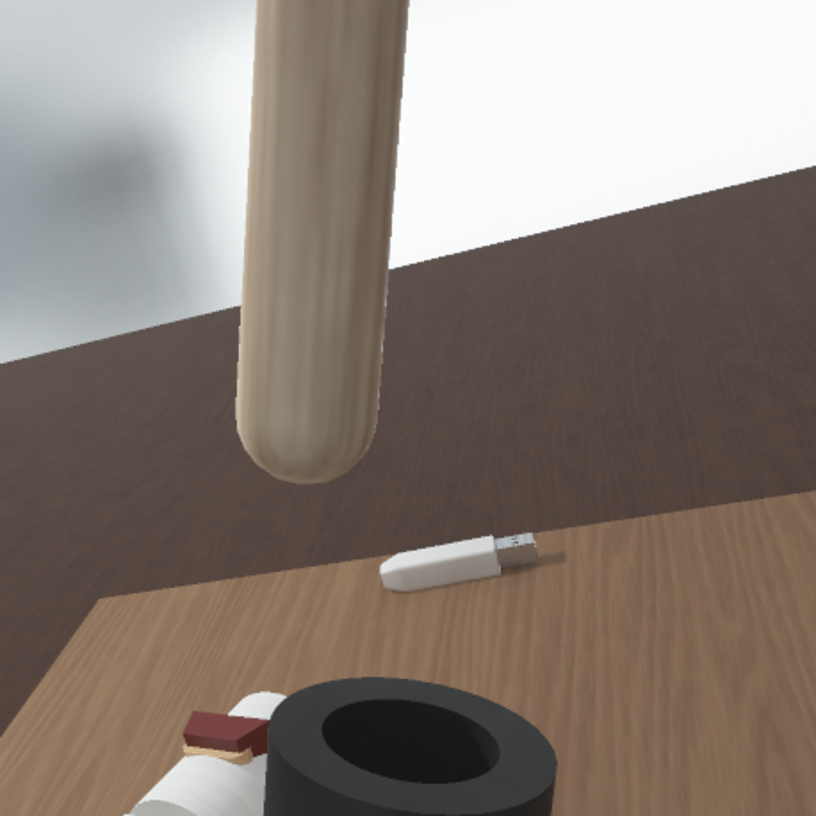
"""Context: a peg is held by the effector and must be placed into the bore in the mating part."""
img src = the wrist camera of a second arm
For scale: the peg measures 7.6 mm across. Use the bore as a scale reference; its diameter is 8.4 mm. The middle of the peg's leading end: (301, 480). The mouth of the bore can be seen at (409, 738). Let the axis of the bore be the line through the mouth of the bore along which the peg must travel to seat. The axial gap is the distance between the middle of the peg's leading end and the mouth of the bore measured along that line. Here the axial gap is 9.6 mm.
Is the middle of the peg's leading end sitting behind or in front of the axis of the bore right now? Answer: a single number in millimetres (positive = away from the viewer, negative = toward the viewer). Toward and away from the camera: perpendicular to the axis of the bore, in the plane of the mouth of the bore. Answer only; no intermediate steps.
10.0
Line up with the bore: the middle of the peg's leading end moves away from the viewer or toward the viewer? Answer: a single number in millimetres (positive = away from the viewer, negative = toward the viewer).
-10.0
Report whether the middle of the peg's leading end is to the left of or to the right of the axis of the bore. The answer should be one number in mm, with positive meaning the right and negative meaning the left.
-6.4
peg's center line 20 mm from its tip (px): (325, 106)
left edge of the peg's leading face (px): (270, 477)
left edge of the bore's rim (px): (321, 727)
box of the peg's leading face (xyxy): [270, 471, 333, 489]
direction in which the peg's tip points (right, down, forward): [-0.02, 0.97, 0.24]
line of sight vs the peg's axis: 74 degrees
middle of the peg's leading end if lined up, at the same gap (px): (426, 551)
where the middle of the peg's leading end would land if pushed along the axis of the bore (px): (291, 641)
